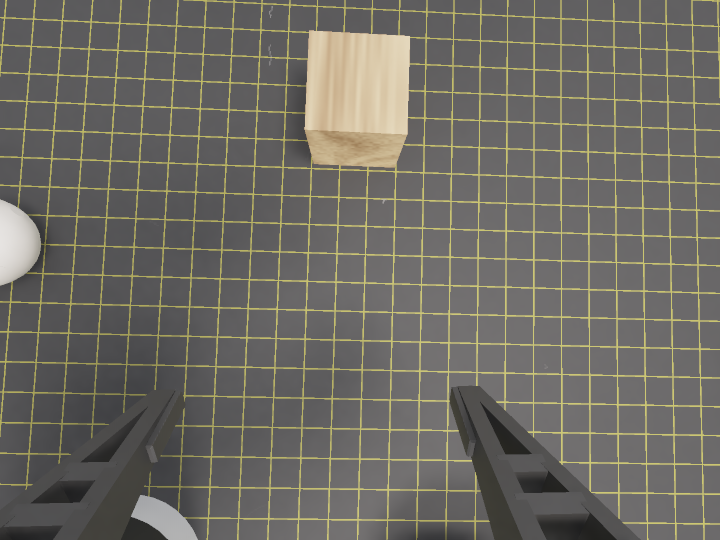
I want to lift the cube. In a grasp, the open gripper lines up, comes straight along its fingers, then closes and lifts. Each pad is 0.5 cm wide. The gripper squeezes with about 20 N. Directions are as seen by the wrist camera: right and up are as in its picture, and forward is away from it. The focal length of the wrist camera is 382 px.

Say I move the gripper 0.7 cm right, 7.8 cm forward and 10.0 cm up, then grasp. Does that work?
Yes.

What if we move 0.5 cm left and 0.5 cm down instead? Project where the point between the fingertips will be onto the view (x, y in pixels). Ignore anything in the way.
(298, 415)

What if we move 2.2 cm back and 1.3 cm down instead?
(304, 516)
